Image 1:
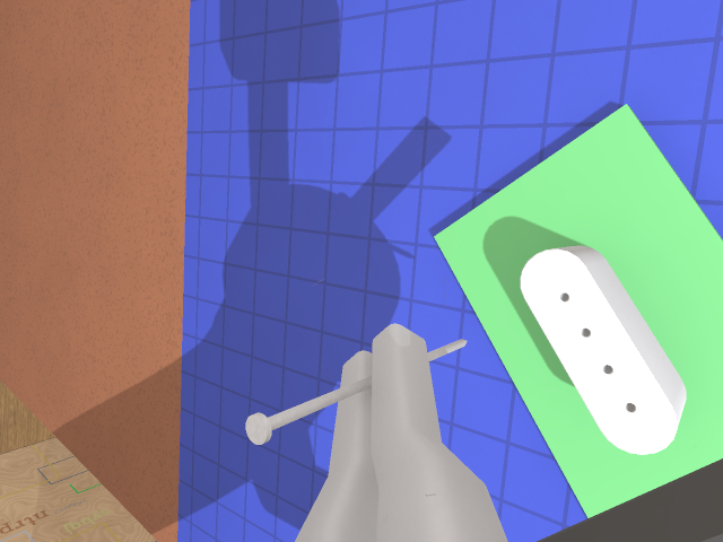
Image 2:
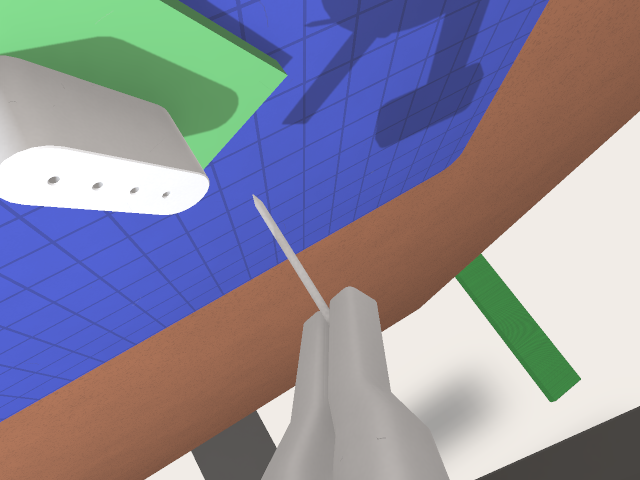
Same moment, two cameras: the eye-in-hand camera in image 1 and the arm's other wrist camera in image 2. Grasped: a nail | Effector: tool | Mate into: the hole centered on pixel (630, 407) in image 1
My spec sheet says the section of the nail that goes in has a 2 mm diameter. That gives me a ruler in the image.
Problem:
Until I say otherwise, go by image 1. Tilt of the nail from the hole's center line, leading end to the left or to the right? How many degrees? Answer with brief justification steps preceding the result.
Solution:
Leading end at (466, 341)
50 mm back along its center line: (356, 387)
If it were straight, that would be at (354, 389)
The difference has a component of 2.4 px to the right
At about 4.43 px/mm, that's 2.4 / 4.43 = 0.5 mm
Its back end leans asin(0.5 / 50) = 1° that way, so its leading end points to the left
=> 1 deg left
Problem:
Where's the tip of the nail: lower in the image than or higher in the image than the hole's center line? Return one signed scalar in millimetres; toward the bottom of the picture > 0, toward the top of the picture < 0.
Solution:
-16.0
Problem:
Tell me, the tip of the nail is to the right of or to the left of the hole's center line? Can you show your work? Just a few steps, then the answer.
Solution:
Leading end at (466, 341), hole at (630, 407)
Gap along the axis ≈ 18.9 mm
Pushed straight in, it lands at (493, 329)
Its miss has a component of 139.2 px to the left
Scale that way ≈ 3.8 px/mm
Offset = 139.2 / 3.8 = 36.6 mm
=> left
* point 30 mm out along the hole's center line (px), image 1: (606, 448)
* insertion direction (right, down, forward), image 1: [0.58, -0.07, 0.81]
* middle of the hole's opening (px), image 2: (54, 180)
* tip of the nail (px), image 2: (253, 194)
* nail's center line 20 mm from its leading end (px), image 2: (292, 258)
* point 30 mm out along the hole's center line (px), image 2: (107, 292)
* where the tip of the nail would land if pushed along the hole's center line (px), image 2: (218, 140)
